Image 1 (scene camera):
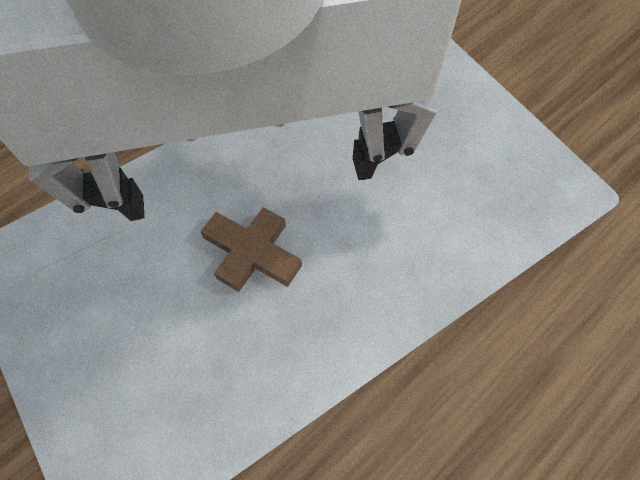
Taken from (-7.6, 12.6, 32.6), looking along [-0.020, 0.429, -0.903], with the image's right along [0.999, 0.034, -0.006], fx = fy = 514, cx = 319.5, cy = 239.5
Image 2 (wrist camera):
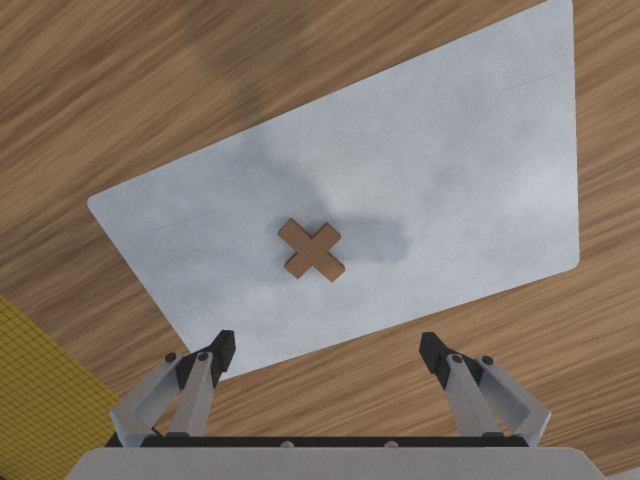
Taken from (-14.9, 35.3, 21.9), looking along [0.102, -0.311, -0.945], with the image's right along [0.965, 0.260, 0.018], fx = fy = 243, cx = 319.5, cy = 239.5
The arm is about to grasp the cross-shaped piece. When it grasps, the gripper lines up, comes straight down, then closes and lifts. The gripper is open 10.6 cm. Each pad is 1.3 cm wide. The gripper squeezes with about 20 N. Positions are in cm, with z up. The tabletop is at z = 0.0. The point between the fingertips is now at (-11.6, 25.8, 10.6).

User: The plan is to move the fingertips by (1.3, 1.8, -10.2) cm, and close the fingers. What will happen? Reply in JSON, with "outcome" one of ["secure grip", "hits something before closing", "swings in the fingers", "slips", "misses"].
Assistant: {"outcome": "secure grip"}

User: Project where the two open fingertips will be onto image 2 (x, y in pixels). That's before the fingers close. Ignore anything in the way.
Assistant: (284, 250) and (396, 253)

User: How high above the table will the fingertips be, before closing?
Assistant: 0.5 cm
